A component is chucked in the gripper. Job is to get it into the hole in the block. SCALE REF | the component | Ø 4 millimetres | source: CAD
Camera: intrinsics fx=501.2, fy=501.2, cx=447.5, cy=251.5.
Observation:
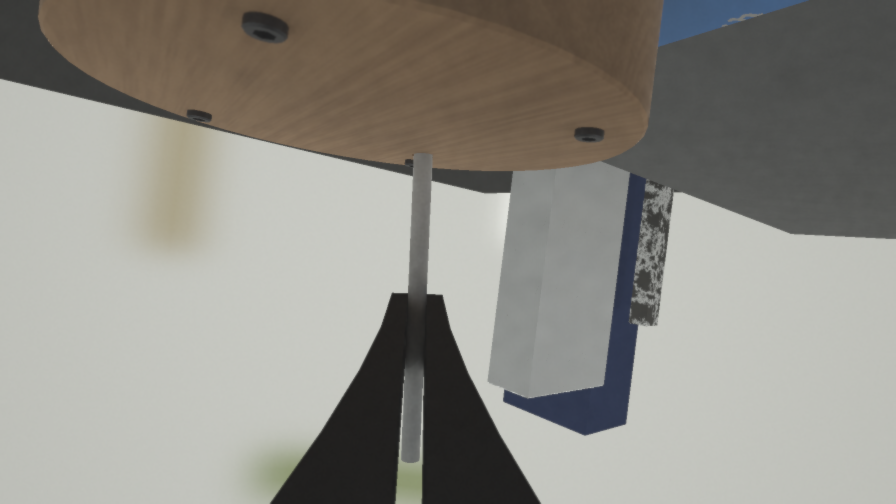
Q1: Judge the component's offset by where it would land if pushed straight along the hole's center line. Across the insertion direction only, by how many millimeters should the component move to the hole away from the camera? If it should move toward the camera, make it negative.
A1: +3.5 mm

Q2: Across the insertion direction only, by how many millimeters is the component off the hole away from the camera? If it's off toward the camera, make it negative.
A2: -3.5 mm

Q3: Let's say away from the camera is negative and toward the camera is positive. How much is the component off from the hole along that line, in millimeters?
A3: +3.5 mm

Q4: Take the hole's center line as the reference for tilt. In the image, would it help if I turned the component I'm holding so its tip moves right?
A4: Yes

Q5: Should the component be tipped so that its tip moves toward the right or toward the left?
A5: Its tip should move toward the right.

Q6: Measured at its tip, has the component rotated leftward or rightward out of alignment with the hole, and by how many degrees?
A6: Leftward, 4.5°
